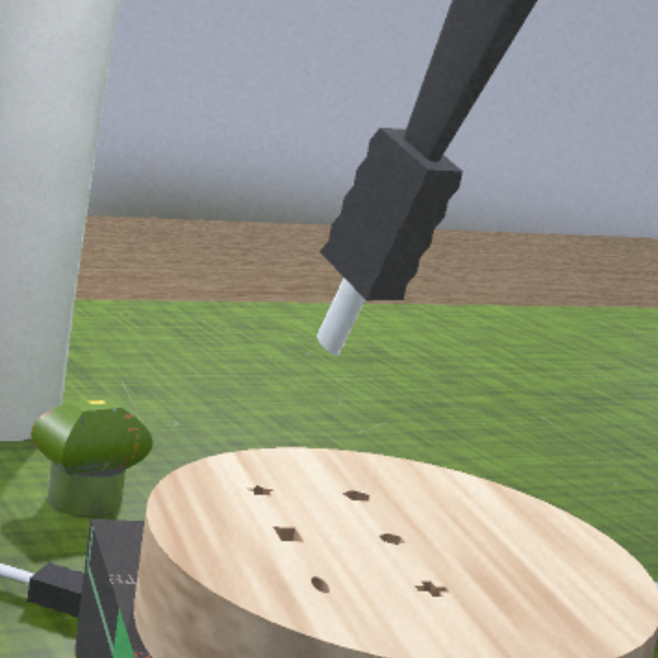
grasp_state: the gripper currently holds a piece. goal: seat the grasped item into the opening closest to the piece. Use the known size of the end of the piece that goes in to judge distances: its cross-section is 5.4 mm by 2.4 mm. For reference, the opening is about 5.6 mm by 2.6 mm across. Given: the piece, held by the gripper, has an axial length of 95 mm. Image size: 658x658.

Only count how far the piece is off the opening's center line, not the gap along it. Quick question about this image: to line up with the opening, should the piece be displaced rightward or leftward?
It should be displaced rightward.
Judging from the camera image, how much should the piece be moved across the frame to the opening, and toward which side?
4.6 mm toward the right
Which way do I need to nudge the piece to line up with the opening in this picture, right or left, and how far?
Right, 4.6 mm
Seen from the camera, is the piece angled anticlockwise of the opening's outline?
Yes
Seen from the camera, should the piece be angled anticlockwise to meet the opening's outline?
No
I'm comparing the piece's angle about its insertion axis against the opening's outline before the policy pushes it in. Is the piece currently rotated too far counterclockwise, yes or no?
Yes.
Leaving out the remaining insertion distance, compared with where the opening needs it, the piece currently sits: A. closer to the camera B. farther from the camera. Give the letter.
A
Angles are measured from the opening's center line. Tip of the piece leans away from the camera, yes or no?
Yes
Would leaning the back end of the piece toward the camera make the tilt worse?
Yes
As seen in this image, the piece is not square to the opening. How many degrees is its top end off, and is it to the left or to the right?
14 degrees, to the right
